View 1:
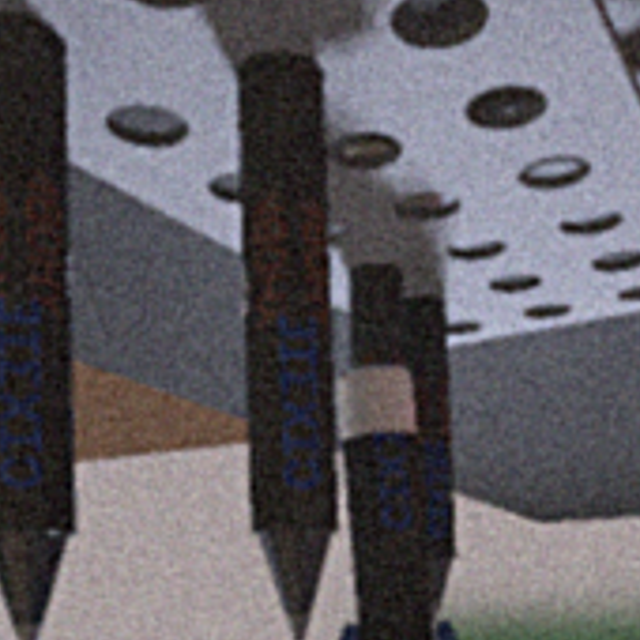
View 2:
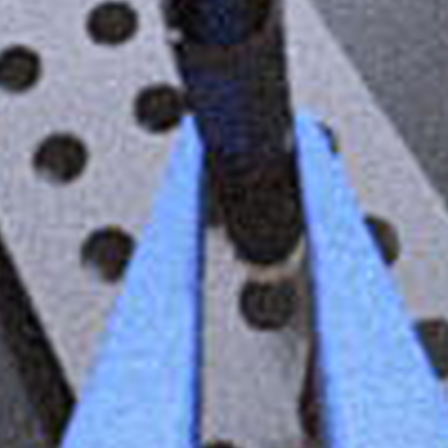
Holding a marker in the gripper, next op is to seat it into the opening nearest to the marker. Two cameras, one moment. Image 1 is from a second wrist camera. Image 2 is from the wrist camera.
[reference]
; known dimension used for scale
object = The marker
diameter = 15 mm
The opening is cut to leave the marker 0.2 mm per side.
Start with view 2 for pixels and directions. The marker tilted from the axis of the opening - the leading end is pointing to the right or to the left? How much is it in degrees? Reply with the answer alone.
Right, 3°
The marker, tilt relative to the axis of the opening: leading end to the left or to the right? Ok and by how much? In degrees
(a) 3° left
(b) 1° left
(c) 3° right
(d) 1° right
c
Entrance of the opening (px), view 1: [364, 152]
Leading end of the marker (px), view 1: [372, 374]
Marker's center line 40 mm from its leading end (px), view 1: [390, 573]
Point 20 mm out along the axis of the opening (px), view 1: [368, 250]
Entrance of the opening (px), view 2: [267, 300]
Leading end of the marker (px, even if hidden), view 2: [267, 248]
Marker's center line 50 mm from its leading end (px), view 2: [253, 171]
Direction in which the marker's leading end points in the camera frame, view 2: [0.09, 0.44, 0.90]
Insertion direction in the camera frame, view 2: [0.03, 0.44, 0.90]
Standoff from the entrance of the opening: 44.7 mm
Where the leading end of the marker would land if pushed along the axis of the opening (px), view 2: [267, 296]
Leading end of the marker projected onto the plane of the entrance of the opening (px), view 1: [364, 154]
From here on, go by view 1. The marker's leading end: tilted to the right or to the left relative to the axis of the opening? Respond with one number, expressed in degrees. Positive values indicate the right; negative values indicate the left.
-3
